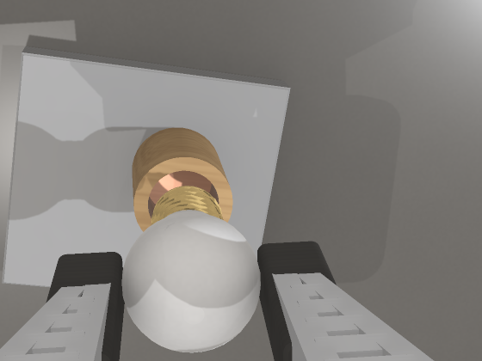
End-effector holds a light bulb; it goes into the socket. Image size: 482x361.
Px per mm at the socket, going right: 5.7
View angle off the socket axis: 21°
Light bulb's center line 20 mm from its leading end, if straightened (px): (197, 267)
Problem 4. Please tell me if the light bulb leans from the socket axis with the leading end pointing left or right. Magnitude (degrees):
3° right
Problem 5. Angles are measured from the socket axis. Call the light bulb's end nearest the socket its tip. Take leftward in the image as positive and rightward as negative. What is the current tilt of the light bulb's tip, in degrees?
-3°
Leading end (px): (186, 217)
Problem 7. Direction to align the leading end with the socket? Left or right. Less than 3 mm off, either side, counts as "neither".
neither
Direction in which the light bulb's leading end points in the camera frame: [-0.07, -0.32, 0.95]
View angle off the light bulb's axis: 22°
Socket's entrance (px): (183, 204)
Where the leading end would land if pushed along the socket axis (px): (184, 204)
